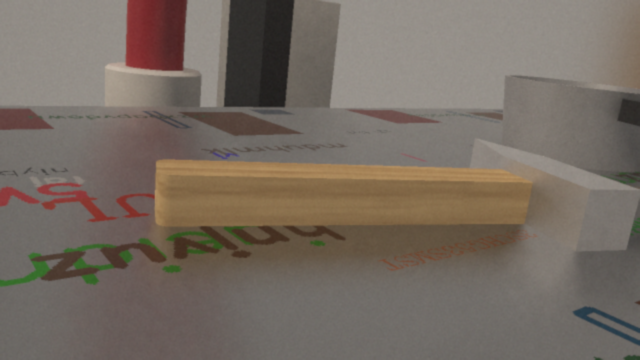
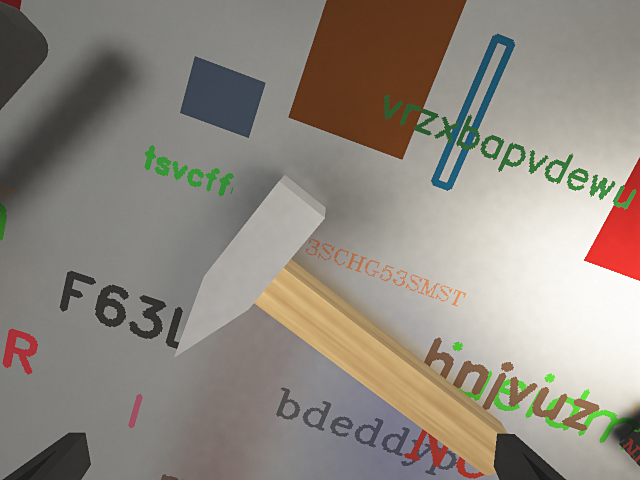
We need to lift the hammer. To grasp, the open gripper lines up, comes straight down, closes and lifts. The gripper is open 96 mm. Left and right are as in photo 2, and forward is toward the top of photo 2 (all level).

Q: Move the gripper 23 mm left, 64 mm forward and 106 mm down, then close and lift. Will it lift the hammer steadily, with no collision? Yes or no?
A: No

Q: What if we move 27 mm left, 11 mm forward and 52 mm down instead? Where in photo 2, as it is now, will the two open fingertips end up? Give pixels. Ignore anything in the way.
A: [90, 314] and [363, 313]
